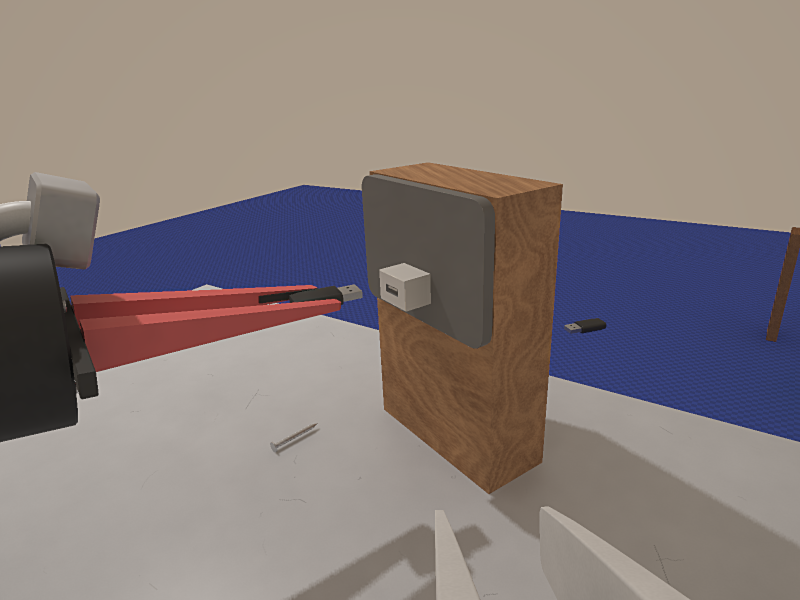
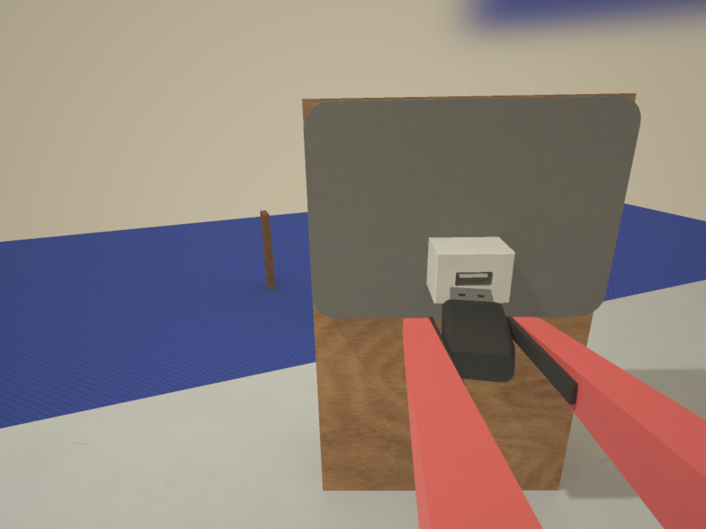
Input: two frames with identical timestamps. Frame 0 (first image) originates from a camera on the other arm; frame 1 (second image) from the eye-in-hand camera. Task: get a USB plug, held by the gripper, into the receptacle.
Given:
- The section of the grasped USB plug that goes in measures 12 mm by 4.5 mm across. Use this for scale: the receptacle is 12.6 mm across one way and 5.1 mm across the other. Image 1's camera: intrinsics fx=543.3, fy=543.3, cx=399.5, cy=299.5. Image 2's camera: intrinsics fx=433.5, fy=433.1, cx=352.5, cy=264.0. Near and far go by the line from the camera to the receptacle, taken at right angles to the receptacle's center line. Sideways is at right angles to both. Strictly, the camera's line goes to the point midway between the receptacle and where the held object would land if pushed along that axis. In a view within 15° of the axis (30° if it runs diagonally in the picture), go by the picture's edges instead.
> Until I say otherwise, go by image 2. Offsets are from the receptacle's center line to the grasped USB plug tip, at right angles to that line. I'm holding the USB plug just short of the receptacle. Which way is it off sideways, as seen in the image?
Left.
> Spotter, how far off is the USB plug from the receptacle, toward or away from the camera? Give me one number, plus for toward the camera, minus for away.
+5.5 mm
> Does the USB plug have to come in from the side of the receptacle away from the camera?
No
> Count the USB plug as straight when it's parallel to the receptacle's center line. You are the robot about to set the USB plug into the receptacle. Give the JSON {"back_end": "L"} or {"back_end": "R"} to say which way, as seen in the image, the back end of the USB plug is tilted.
{"back_end": "L"}
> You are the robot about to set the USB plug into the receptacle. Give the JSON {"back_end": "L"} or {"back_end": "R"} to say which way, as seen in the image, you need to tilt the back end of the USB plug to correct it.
{"back_end": "R"}
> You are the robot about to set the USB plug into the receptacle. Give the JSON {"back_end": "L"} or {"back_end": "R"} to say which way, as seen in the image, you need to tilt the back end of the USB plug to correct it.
{"back_end": "R"}
